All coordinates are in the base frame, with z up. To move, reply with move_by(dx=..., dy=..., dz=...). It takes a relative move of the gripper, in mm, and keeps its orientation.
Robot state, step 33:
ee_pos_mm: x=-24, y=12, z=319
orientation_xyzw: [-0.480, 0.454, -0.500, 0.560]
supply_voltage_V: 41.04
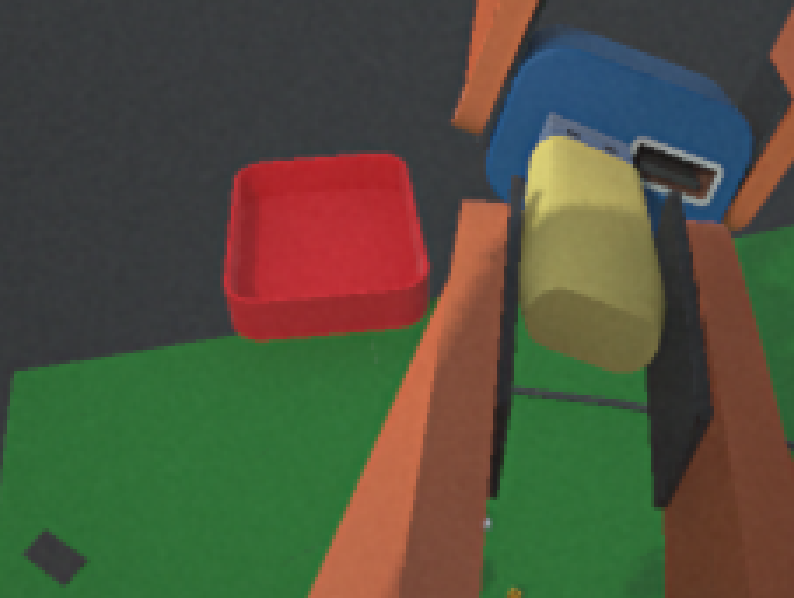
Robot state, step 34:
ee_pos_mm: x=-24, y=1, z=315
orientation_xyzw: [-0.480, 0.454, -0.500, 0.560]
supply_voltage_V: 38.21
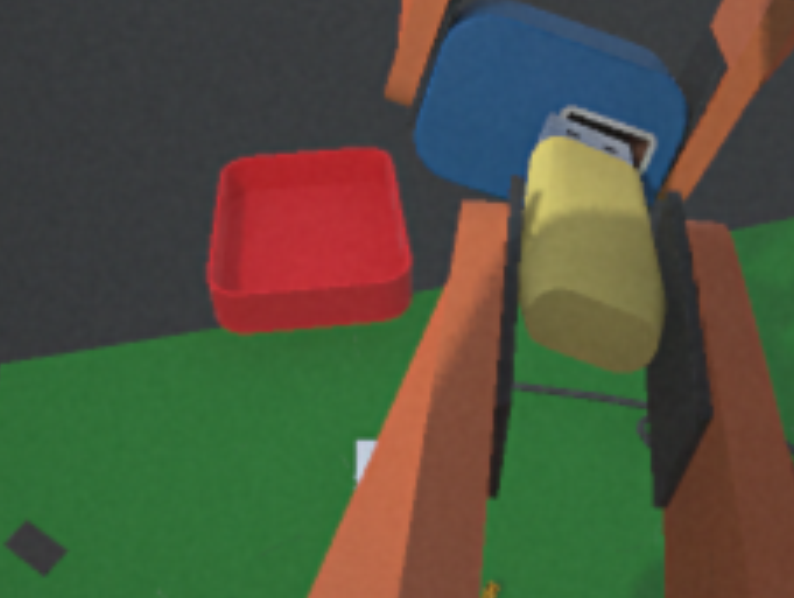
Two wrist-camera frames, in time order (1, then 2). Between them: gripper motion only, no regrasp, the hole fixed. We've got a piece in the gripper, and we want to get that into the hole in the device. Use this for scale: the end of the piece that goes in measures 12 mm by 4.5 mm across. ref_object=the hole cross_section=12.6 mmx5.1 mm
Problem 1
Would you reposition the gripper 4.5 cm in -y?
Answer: move_by(dx=0, dy=-45, dz=0)
